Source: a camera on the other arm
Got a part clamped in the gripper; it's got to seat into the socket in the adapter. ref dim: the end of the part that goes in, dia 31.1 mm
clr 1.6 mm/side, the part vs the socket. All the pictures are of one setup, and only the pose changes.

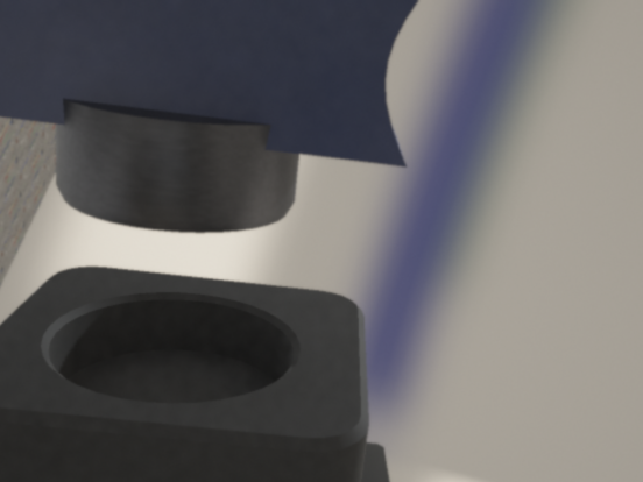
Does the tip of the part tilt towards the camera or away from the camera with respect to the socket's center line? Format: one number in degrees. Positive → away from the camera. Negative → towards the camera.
0
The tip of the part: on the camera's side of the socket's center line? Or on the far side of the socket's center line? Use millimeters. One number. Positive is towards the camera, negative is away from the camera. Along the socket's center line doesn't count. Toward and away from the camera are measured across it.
-0.1
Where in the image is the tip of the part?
(179, 198)
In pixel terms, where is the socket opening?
(176, 339)
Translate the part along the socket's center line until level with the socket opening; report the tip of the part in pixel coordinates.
(173, 339)
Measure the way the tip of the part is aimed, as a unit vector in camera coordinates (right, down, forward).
[-0.13, 0.93, 0.34]

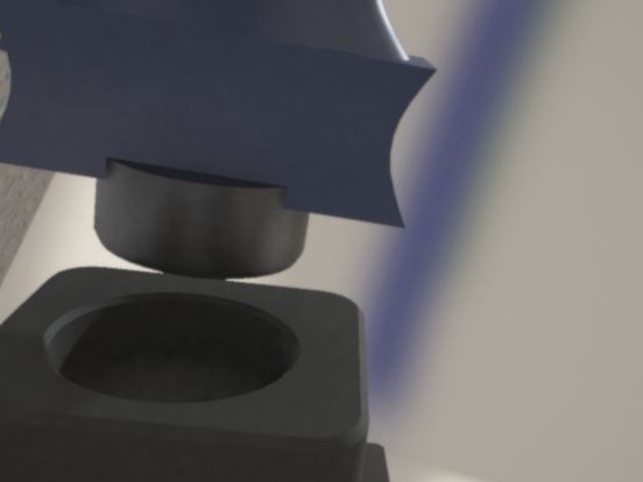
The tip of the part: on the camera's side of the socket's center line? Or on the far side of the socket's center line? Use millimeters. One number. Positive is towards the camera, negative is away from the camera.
-9.3
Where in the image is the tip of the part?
(201, 242)
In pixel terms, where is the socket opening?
(176, 339)
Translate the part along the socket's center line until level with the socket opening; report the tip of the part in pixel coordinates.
(197, 314)
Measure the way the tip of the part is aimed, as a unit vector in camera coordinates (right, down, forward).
[-0.17, 0.92, 0.34]

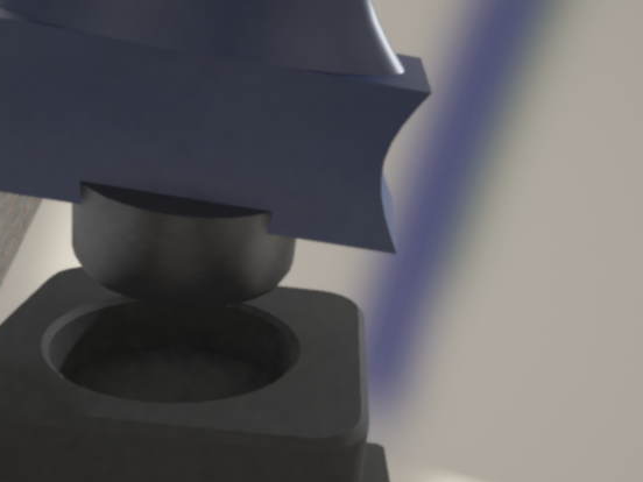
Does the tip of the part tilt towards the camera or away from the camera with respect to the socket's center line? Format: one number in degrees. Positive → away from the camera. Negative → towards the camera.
8
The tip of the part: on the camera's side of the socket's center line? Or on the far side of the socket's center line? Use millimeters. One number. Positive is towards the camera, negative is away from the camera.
-4.6
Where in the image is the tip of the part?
(185, 255)
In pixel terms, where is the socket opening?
(176, 339)
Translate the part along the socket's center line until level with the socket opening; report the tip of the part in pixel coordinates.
(182, 326)
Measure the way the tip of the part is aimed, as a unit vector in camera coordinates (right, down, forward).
[-0.17, 0.87, 0.46]

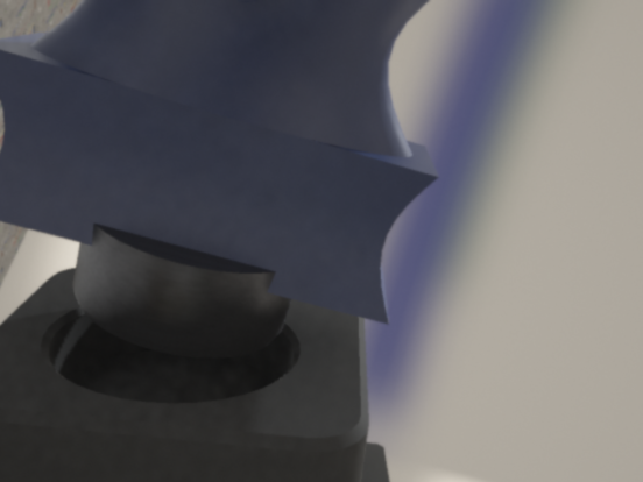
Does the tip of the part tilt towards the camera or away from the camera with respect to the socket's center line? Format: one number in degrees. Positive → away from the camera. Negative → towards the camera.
2
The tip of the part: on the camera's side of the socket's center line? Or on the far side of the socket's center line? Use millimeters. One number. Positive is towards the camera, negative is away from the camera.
-4.8
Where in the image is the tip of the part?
(180, 307)
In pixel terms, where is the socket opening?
(176, 339)
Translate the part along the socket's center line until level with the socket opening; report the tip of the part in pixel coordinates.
(179, 326)
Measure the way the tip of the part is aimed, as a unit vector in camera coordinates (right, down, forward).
[-0.28, 0.90, 0.34]

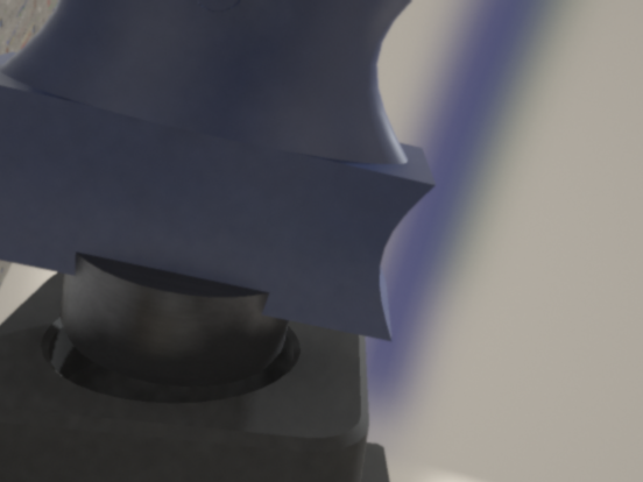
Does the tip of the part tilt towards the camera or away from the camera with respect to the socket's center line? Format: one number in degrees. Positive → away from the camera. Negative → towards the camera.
3
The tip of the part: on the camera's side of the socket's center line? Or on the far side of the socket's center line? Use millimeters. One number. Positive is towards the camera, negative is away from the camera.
0.8
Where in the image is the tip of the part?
(175, 330)
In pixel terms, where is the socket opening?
(176, 339)
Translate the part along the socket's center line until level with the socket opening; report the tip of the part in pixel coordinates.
(174, 342)
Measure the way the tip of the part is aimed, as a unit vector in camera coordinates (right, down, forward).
[-0.23, 0.90, 0.37]

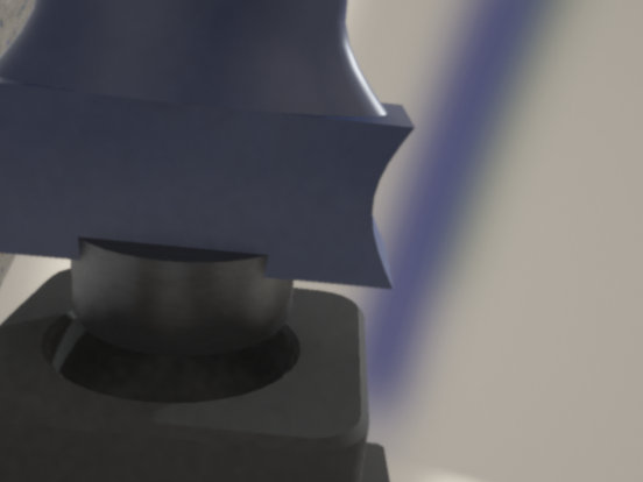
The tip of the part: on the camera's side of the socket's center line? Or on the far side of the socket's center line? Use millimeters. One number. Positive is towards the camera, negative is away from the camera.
-2.7
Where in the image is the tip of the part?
(184, 310)
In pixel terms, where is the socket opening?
(176, 339)
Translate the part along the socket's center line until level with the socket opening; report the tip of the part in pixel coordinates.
(183, 332)
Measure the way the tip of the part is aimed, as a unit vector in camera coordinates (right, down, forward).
[-0.11, 0.93, 0.35]

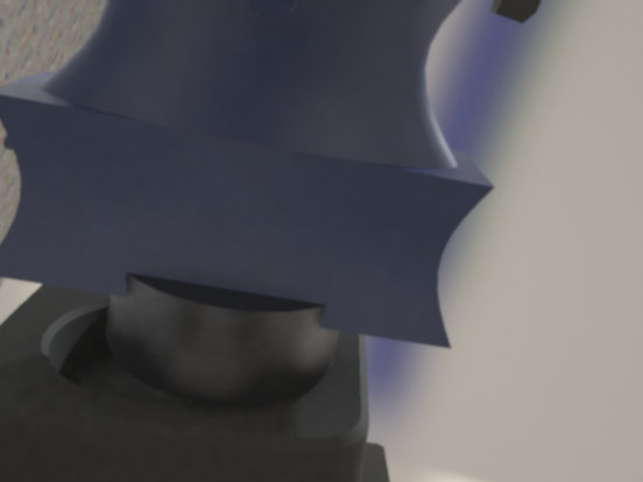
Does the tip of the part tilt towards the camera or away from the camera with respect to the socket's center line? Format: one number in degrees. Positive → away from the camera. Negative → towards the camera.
1
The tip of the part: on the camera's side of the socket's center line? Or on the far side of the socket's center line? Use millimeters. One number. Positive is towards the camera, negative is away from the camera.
5.6
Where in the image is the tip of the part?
(222, 349)
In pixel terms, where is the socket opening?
(176, 339)
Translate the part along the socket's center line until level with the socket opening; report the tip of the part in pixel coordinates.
(221, 358)
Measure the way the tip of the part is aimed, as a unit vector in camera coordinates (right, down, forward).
[-0.20, 0.92, 0.34]

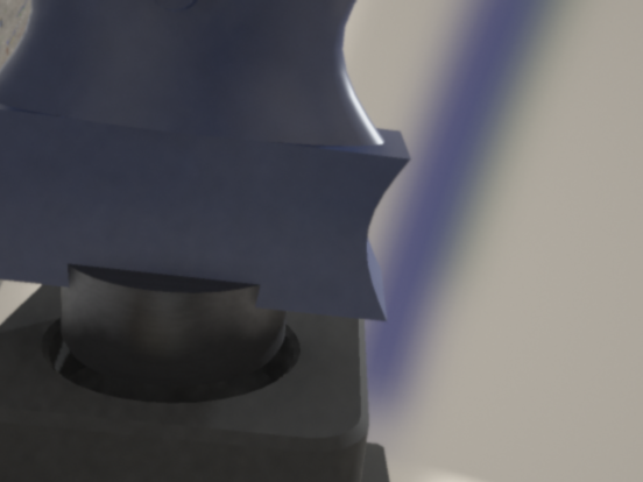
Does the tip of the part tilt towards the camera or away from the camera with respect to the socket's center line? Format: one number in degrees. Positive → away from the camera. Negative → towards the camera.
0
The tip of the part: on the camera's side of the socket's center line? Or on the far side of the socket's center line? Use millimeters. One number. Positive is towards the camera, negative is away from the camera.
0.0
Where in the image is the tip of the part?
(176, 336)
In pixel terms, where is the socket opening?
(176, 339)
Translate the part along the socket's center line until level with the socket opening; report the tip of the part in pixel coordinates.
(176, 339)
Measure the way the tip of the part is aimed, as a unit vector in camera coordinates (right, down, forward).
[-0.12, 0.93, 0.34]
